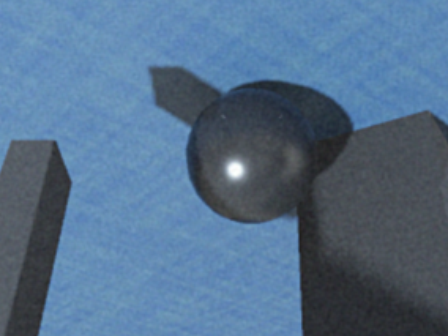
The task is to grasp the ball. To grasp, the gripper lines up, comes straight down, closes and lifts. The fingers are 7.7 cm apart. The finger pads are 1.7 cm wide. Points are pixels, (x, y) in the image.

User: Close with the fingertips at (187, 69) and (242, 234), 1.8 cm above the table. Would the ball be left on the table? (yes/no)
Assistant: no
